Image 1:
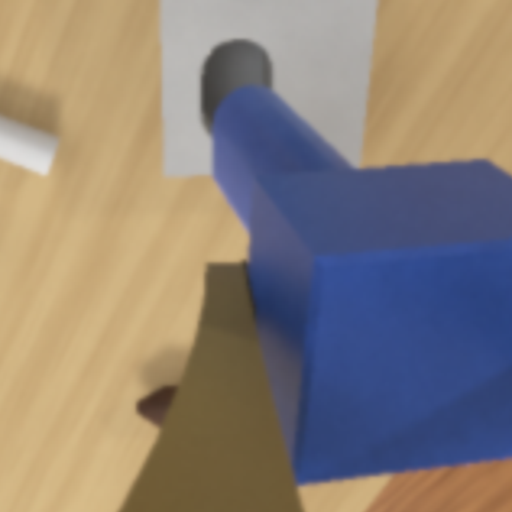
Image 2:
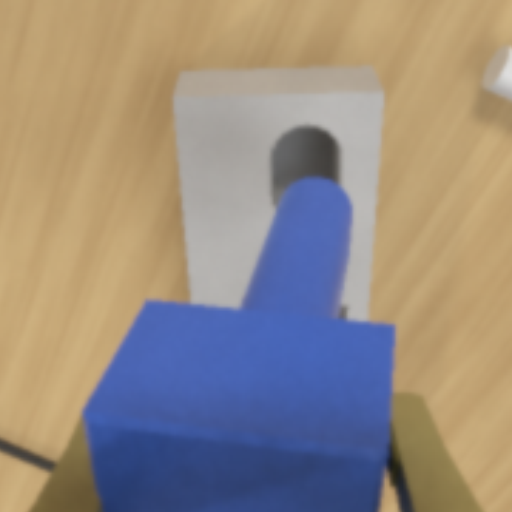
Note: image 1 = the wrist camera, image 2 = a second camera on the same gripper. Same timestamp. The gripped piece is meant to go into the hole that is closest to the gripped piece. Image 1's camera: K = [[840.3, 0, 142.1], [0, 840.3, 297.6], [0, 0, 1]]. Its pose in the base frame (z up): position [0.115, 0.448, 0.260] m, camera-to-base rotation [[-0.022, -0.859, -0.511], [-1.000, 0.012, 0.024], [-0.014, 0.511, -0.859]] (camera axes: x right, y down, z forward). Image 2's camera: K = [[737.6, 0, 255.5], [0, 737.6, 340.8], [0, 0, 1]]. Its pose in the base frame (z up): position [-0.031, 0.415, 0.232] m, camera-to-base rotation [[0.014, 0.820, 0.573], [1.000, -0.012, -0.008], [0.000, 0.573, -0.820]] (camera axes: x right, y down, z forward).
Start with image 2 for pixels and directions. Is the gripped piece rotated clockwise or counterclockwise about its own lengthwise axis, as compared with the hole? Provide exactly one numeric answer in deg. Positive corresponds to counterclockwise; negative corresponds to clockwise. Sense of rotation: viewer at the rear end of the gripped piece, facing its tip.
-1
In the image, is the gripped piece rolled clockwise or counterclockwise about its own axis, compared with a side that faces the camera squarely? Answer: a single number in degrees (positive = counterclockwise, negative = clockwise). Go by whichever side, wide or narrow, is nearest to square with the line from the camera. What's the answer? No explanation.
11
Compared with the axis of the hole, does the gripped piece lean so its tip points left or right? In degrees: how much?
11° right
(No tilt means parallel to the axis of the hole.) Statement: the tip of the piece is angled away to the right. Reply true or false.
true
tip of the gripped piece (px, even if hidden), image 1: [247, 141]
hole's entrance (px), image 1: [236, 93]
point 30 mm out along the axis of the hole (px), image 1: [247, 132]
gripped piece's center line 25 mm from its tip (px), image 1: [280, 182]
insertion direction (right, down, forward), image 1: [0.01, -0.51, 0.86]
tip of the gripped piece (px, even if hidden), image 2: [315, 229]
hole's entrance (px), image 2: [305, 178]
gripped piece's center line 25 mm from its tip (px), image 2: [300, 283]
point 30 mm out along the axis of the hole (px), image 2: [312, 227]
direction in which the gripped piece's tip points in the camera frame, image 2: [0.18, -0.57, 0.80]
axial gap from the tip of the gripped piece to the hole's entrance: 33 mm
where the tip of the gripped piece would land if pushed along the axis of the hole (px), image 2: [307, 174]
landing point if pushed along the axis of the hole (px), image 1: [235, 97]
